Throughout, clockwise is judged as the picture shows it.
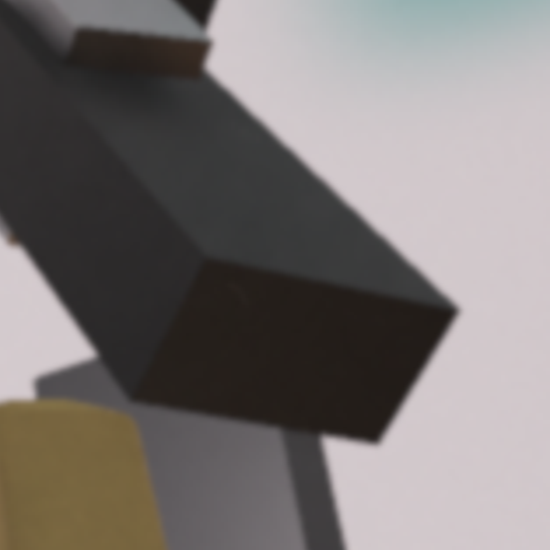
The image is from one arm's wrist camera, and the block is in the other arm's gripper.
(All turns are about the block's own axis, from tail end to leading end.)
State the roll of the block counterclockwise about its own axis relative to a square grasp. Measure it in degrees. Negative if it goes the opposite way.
-7
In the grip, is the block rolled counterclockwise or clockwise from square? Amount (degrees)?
clockwise, 7°
